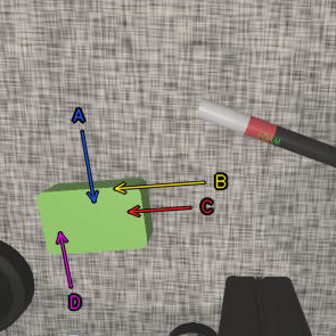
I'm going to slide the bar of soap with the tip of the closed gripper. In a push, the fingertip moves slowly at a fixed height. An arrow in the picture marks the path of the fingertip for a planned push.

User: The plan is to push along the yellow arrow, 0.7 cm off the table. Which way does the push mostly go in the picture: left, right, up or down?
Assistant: left

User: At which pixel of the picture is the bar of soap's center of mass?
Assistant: [98, 215]

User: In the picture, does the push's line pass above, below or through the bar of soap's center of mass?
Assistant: Above it

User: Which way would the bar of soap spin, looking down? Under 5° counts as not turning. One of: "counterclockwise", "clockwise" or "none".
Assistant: counterclockwise
